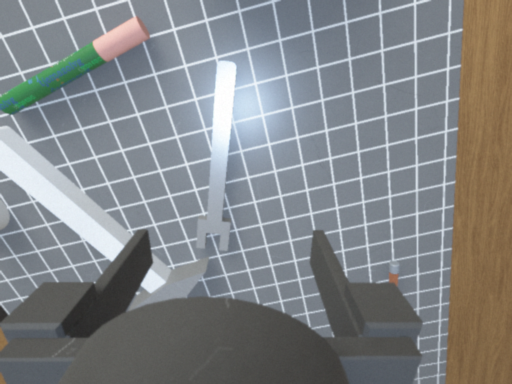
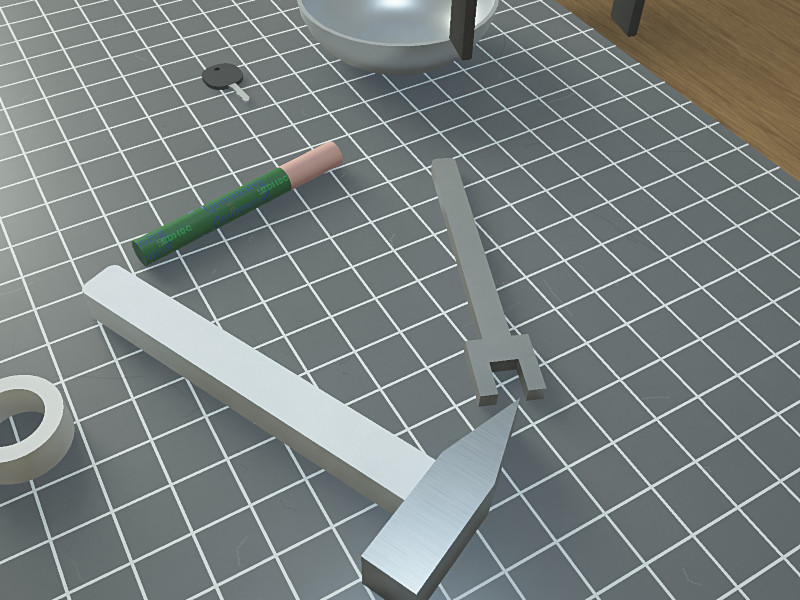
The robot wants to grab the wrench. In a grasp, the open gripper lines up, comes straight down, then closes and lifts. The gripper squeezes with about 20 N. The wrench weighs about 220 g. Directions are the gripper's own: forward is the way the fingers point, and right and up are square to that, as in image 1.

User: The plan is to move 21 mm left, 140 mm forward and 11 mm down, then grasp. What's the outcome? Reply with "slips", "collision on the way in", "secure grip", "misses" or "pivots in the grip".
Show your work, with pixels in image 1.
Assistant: Open fingertips: [182, 174] and [258, 175]
Their height above the table: 4 mm
Way in: clear.
The fingers overlap it by 5 mm from their tips.
Width at the pads: 16 mm
Once gripped, the pads press on it head-on.
Weight: about 220 g
Center of mass: [218, 175], 0 mm horizontally from the middle of where it's gripped
The pads can hold that.
Answer: secure grip

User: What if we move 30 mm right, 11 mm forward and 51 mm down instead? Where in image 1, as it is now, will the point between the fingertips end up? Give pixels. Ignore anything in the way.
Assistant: [287, 309]

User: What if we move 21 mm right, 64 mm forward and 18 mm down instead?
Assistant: [267, 217]

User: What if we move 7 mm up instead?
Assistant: [231, 233]

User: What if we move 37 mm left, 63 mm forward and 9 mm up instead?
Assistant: [182, 181]
